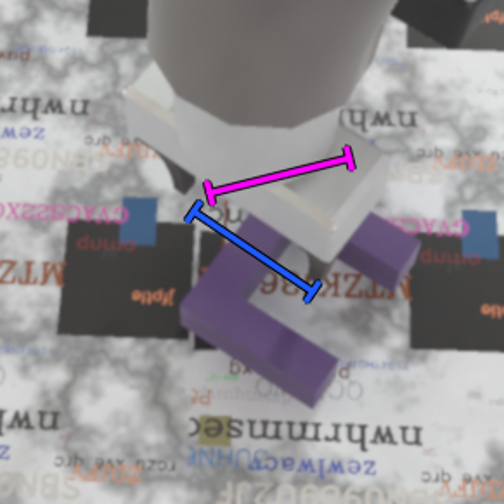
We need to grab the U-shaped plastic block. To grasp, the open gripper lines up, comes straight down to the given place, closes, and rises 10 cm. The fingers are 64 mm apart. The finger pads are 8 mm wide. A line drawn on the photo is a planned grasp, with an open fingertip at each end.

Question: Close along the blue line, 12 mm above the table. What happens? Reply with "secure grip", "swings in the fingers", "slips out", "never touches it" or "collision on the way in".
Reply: secure grip
